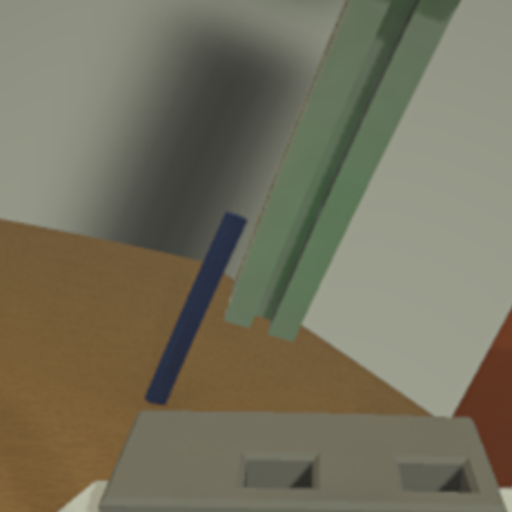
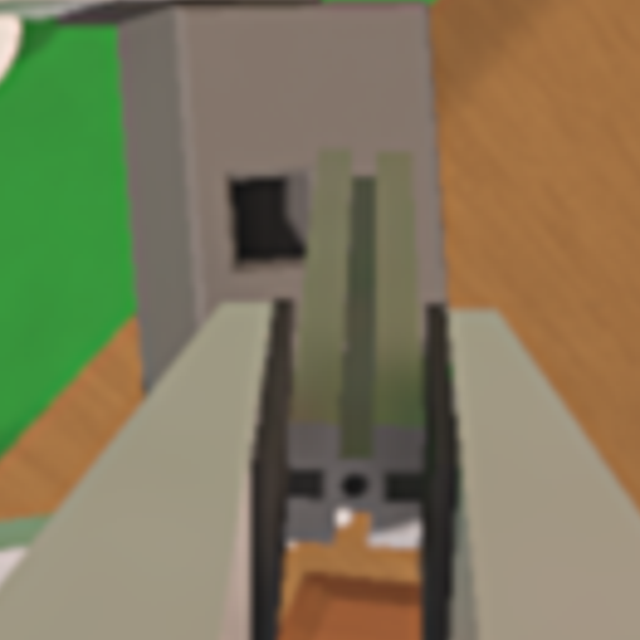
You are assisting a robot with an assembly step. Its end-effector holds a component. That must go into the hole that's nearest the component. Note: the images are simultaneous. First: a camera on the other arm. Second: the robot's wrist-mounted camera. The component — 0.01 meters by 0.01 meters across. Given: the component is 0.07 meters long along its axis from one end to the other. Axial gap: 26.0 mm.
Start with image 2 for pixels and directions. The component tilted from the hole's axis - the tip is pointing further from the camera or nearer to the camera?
further

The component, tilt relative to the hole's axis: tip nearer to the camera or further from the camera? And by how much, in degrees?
27.6° further

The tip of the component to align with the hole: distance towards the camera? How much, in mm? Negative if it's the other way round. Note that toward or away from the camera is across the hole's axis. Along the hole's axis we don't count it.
-1

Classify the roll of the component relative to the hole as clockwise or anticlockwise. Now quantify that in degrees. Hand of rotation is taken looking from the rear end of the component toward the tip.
1.8° clockwise

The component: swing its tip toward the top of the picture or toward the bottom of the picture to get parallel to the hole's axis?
down

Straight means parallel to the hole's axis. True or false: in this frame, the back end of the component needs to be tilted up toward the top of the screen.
True
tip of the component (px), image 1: (263, 306)
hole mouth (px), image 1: (279, 469)
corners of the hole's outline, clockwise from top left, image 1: (247, 454), (313, 455), (313, 486), (242, 484)
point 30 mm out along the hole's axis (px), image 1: (280, 278)
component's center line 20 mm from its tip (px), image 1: (309, 200)
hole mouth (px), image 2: (275, 218)
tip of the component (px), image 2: (363, 194)
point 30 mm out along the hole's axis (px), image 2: (388, 214)
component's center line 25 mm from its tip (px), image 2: (360, 275)
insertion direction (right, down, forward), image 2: [-0.44, -0.07, 0.89]
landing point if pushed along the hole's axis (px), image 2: (267, 200)
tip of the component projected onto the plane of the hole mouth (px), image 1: (263, 471)

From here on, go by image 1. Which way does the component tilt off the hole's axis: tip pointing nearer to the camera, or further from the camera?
further

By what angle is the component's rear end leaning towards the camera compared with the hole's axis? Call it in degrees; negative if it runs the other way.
+28.6
